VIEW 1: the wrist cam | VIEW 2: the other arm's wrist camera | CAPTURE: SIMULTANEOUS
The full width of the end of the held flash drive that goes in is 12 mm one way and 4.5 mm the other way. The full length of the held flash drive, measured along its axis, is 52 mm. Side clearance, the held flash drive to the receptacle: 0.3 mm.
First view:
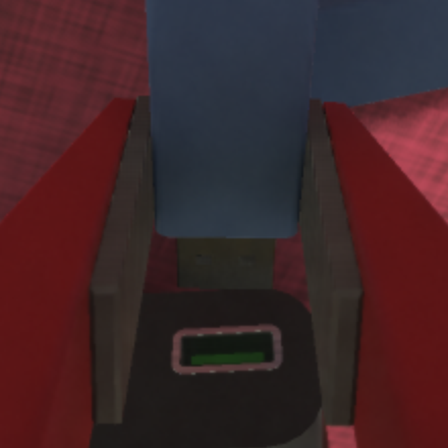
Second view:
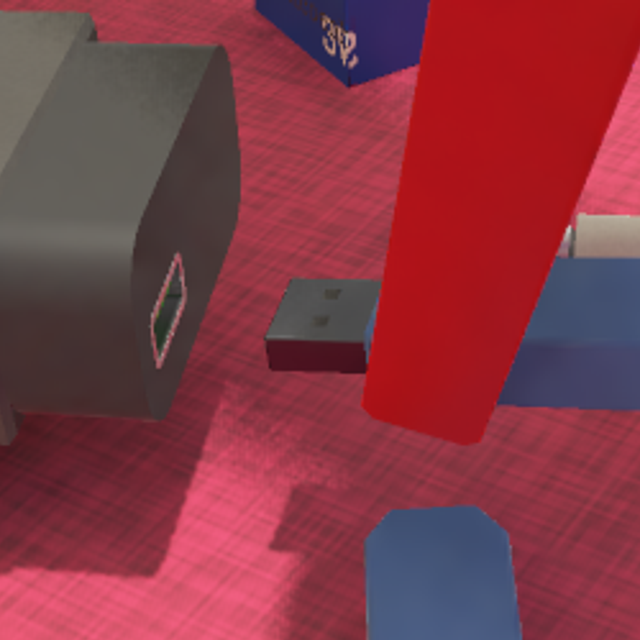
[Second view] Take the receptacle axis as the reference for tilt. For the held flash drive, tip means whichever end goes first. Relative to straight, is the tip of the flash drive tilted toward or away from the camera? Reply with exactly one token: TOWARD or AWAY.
AWAY

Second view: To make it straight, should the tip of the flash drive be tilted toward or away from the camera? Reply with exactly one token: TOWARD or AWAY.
TOWARD

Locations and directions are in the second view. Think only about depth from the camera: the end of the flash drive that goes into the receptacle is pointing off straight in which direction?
Away from the camera

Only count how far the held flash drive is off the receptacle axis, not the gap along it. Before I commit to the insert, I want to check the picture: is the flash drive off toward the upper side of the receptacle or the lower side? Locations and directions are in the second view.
It's off toward the lower side in the picture.

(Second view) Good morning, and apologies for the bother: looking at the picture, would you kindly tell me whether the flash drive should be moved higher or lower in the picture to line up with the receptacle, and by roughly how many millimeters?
Higher, by 0.8 mm

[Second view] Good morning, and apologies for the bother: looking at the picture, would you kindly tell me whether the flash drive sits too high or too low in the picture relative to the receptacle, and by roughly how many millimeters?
Too low, by 0.8 mm
